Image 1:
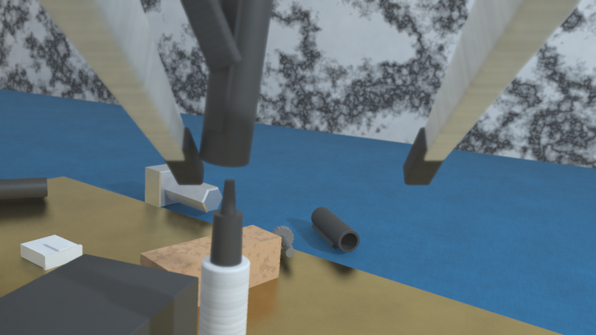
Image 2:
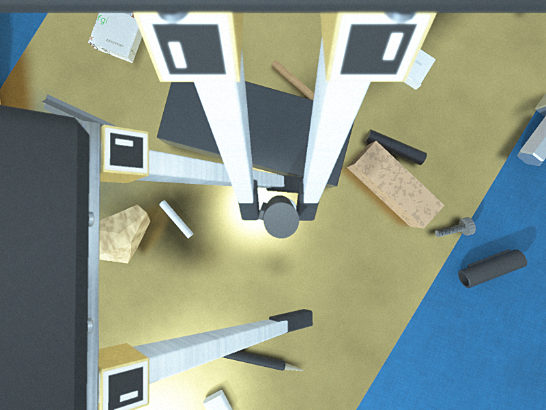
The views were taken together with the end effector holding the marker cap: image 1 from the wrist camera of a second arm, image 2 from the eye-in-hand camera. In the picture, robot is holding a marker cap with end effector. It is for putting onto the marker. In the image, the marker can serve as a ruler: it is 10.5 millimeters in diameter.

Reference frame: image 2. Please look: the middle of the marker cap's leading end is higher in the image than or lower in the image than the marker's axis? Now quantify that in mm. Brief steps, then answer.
Leading end at [279, 208], marker at [288, 210]
Gap along the axis ≈ 7.6 mm
Pushed straight on, it lands at [278, 208]
Its miss has a component of 2.0 px up in the image
Scale that way ≈ 1.73 px/mm
Offset = 2.0 / 1.73 = 1.2 mm
Final answer: Higher, 1.2 mm

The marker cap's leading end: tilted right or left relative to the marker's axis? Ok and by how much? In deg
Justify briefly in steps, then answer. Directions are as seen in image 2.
Leading end at [279, 208]
30 mm back along its center line: [280, 215]
If it were straight, that would be at [283, 209]
The difference has a component of 2.9 px left
At about 2.11 px/mm, that's 2.9 / 2.11 = 1.4 mm
Its rear end leans asin(1.4 / 30) = 3° that way, so its leading end points right
Final answer: Right, 3 degrees

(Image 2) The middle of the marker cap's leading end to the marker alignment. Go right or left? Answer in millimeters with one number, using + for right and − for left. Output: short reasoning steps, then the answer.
Leading end at [279, 208], marker at [288, 210]
Gap along the axis ≈ 7.6 mm
Pushed straight on, it lands at [278, 208]
Its miss has a component of 10.1 px left
Scale that way ≈ 1.72 px/mm
Offset = 10.1 / 1.72 = 5.9 mm
Final answer: 5.9

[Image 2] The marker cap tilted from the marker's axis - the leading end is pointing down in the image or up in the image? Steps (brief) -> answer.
Leading end at [279, 208]
30 mm back along its center line: [280, 215]
If it were straight, that would be at [283, 209]
The difference has a component of 5.8 px down in the image
At about 2.12 px/mm, that's 5.8 / 2.12 = 2.7 mm
Its rear end leans asin(2.7 / 30) = 5° that way, so its leading end points up in the image
Final answer: Up
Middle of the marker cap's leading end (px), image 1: [224, 159]
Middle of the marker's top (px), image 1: [229, 179]
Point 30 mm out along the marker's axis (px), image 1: [234, 84]
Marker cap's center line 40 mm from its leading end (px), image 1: [242, 24]
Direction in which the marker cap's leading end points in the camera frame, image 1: [-0.17, 0.95, 0.26]
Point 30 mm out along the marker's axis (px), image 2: [293, 211]
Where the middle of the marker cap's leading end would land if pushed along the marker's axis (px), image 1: [223, 184]
